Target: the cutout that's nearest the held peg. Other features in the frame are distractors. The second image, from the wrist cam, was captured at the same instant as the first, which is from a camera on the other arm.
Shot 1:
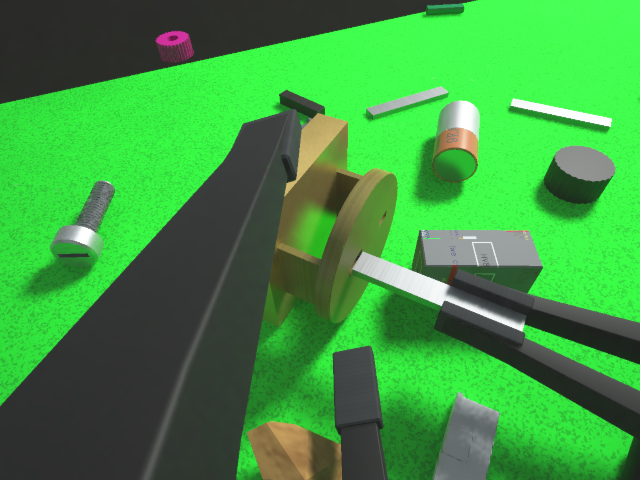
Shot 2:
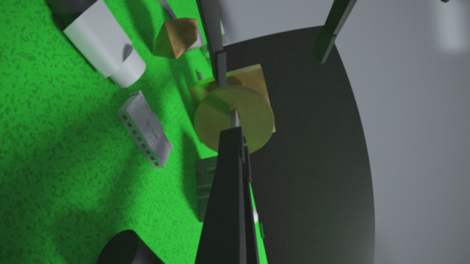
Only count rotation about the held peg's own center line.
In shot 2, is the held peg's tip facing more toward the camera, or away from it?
Away

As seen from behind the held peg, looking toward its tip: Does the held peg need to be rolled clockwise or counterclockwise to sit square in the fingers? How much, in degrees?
0.0°
